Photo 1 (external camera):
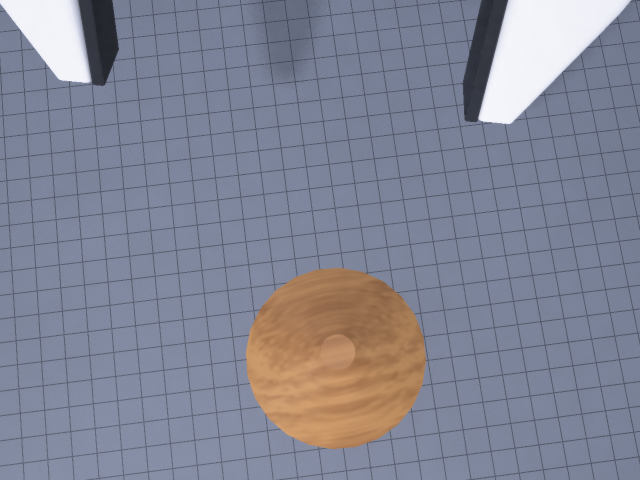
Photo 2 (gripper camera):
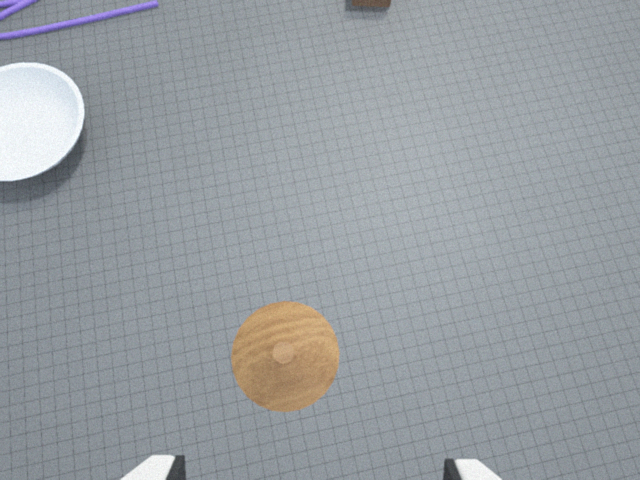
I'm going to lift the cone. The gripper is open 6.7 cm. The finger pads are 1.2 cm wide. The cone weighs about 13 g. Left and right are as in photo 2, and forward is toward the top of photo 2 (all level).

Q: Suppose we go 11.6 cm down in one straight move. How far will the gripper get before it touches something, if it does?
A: All the way
